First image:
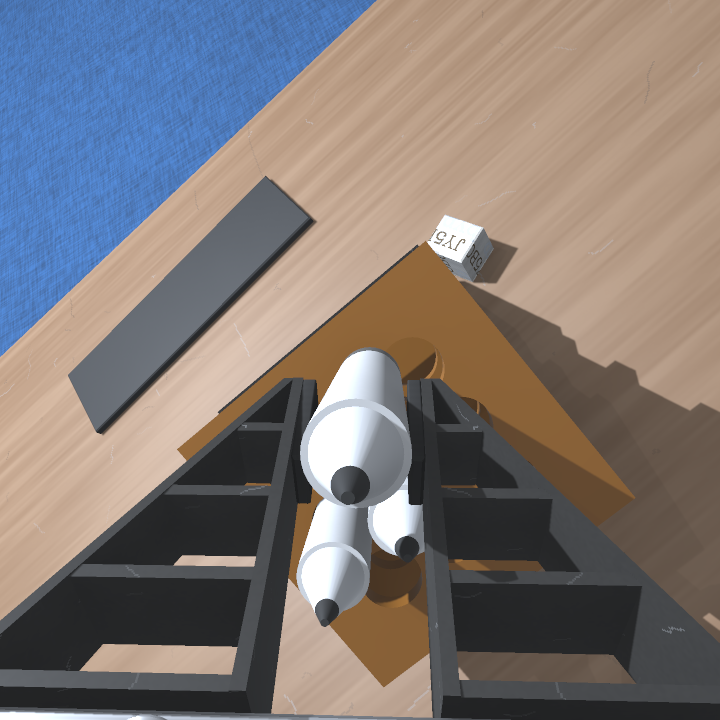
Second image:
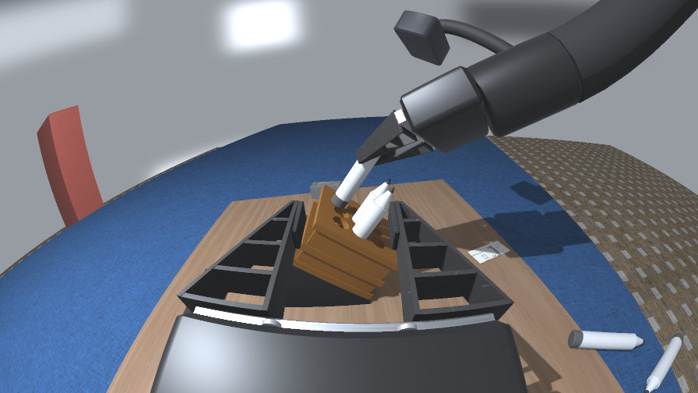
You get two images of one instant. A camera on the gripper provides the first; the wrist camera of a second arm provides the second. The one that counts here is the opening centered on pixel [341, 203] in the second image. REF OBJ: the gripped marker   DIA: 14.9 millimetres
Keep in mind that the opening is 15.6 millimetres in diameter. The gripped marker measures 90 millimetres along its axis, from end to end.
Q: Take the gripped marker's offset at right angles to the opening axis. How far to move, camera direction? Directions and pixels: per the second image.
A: 10 mm away from the camera.
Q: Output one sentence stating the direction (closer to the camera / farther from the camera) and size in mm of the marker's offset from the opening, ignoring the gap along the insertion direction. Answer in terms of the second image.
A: The marker is 10 mm closer to the camera.
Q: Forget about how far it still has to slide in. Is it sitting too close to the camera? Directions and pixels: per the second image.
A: Yes
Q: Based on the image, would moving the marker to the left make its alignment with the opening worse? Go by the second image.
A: Yes
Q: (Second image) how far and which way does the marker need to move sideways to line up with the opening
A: 3 mm right
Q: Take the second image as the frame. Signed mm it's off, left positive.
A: 3 mm
